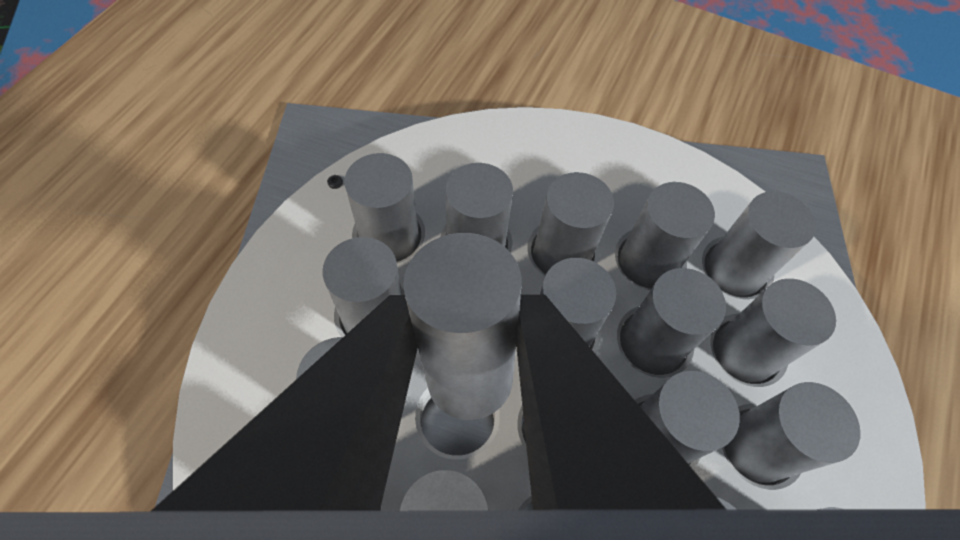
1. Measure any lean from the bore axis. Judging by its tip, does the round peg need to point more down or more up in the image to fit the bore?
up
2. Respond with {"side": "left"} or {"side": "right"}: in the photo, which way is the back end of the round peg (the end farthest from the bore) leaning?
{"side": "left"}
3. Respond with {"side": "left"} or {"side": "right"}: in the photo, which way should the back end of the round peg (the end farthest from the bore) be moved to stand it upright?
{"side": "right"}
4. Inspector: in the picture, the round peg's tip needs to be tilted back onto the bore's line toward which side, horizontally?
Left
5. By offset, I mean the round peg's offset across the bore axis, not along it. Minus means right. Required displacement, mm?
3 mm
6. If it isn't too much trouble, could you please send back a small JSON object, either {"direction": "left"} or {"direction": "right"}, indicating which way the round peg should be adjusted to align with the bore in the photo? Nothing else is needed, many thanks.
{"direction": "left"}
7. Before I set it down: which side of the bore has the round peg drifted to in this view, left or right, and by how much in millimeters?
Right, 3 millimeters
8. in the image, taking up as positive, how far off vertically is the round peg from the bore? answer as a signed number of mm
-1 mm
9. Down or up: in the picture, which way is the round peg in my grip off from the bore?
down
